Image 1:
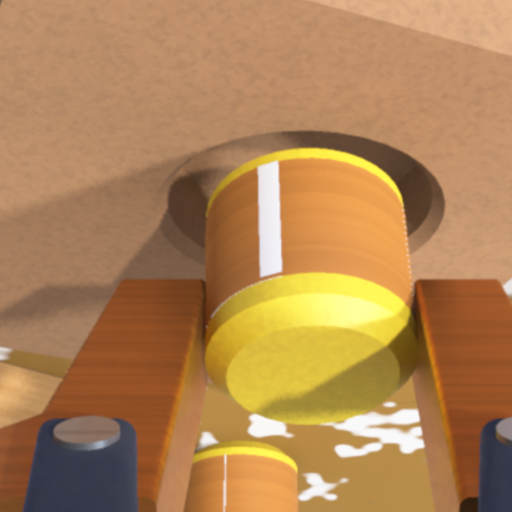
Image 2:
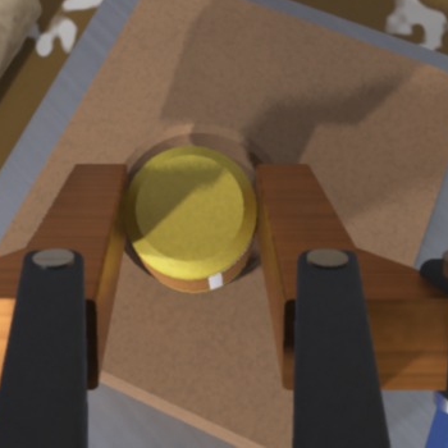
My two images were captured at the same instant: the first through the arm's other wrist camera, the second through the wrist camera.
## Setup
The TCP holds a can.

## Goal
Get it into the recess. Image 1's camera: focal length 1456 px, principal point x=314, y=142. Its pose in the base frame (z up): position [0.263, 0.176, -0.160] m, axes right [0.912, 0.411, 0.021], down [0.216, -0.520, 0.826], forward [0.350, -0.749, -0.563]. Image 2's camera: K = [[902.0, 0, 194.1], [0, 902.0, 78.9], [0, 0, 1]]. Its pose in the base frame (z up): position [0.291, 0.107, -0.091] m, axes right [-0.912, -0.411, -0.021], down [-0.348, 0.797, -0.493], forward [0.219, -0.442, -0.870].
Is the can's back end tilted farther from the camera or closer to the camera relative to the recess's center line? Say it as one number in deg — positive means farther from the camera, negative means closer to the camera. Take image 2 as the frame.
-9
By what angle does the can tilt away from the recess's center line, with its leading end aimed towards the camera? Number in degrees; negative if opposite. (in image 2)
-9
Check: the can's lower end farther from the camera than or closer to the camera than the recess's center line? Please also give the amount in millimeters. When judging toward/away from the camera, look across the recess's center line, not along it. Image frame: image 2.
Closer, 7.0 mm
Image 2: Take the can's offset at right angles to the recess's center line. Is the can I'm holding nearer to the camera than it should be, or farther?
It's nearer than it should be.
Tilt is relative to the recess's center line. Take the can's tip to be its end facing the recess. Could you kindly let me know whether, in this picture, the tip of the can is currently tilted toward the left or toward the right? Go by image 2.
The tip is tilted toward the right.
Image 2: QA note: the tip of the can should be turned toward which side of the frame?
Left
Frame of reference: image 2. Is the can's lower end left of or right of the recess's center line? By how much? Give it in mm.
Left, 0.8 mm
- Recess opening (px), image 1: x=300, y=213
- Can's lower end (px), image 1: x=304, y=201
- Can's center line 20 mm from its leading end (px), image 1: x=312, y=361
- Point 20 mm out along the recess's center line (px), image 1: x=303, y=382
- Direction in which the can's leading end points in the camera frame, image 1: [-0.04, -0.72, 0.69]
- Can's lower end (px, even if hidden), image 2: x=195, y=234
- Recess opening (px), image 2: x=198, y=202
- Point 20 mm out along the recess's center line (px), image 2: x=196, y=155
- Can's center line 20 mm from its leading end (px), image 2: x=190, y=209
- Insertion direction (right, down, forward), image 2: [0.02, 0.49, 0.87]
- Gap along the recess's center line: 2.9 mm
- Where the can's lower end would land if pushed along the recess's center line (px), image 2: x=195, y=239
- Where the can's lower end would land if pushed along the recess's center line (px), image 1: x=304, y=178
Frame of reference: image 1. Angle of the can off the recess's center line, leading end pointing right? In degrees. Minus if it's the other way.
-1
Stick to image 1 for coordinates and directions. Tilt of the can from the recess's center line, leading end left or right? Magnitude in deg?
Left, 1°
